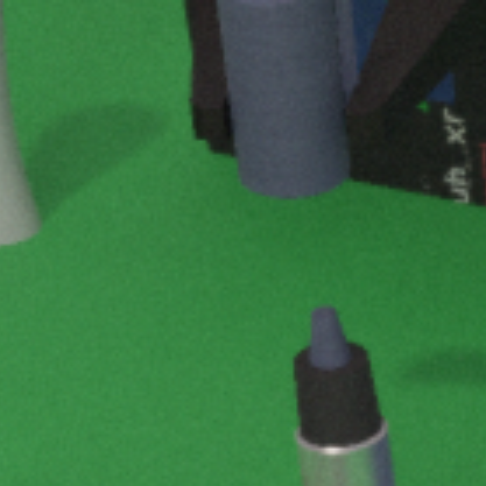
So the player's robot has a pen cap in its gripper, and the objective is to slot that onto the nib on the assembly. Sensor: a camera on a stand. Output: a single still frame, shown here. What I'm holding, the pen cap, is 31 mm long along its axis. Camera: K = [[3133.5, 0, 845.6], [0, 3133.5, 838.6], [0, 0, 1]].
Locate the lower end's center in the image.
(294, 174)

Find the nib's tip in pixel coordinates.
(323, 311)

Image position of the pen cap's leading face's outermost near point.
(298, 199)

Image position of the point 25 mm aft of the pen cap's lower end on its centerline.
(278, 23)

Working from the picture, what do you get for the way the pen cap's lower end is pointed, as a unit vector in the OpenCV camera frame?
[0.00, 0.79, 0.61]

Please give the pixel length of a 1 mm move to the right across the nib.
6.2

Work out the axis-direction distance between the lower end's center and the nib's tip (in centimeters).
2.79 cm

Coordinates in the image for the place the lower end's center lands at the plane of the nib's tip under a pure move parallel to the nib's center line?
(318, 333)

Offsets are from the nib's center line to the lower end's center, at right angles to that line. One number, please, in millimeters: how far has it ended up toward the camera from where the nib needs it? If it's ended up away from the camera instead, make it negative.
+7.3 mm

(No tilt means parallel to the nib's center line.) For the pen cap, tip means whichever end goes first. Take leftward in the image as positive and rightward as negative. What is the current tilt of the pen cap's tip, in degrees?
2.1°

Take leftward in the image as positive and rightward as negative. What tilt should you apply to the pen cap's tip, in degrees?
-2.1°

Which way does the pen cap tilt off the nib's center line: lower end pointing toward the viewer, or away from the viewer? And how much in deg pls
Away, 0.5 deg
